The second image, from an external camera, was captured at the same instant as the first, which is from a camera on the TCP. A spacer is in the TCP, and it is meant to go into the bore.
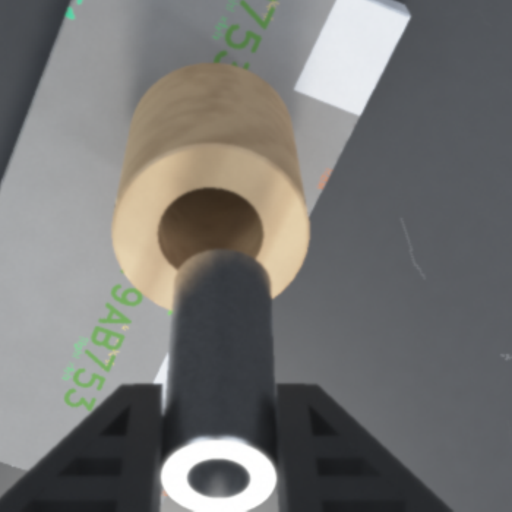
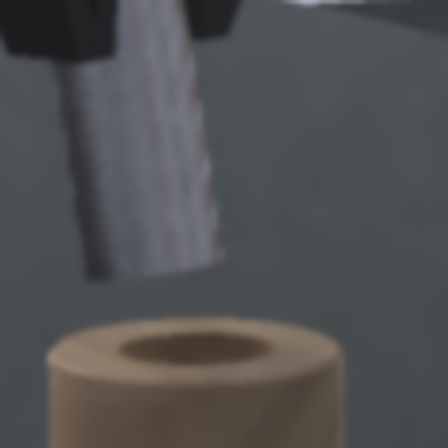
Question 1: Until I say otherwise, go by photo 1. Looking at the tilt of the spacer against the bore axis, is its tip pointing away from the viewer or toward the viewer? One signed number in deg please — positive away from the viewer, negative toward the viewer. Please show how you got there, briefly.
Tip at (222, 286)
20 mm back along its center line: (219, 420)
If it were straight, that would be at (223, 391)
The difference has a component of 31.3 px away from the viewer
At about 7.9 px/mm, that's 31.3 / 7.9 = 4.0 mm
Its back end leans asin(4.0 / 20) = 12° that way, so its tip points toward the viewer
Answer: -12

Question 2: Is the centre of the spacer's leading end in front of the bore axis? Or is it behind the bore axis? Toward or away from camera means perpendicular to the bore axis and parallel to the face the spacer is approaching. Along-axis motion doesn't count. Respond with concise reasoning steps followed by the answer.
Photo 1: tip at (222, 286), bore at (210, 235)
Photo 2: tip at (154, 271), bore at (196, 348)
Let g be the gap along the axis, d the offset away from photo 1's camera, and s the offset to the right in photo 1
s ≈ 1.5 mm
In photo 1 it looks 6.1 mm out along the axis: 0.49 g + 0.87 d - 0.01 s = 6.1
In photo 2 it looks 6.6 mm out along the axis: 0.98 g + 0.13 d - 0.17 s = 6.6
Solving: g = 6.6 mm, d = 3.3 mm
Answer: behind

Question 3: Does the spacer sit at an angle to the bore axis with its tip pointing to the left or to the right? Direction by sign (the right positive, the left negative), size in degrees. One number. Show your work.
Tip at (222, 286)
20 mm back along its center line: (219, 420)
If it were straight, that would be at (223, 391)
The difference has a component of 3.9 px to the left
At about 9.59 px/mm, that's 3.9 / 9.59 = 0.4 mm
Its back end leans asin(0.4 / 20) = 1° that way, so its tip points to the right
Answer: 1

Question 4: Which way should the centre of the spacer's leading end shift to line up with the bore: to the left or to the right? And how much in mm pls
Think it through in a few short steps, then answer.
Tip at (222, 286), bore at (210, 235)
Gap along the axis ≈ 6.6 mm
Pushed straight in, it lands at (222, 258)
Its miss has a component of 11.6 px to the right
Scale that way ≈ 7.89 px/mm
Offset = 11.6 / 7.89 = 1.5 mm
Answer: 1.5 mm left

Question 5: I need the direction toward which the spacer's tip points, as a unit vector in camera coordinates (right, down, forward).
[0.02, -0.53, 0.85]

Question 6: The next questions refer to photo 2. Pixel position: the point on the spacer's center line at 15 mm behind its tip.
(127, 97)

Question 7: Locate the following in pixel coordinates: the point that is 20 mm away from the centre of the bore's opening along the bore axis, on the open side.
(195, 117)

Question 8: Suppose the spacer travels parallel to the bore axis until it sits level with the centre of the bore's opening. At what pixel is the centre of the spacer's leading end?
(154, 346)
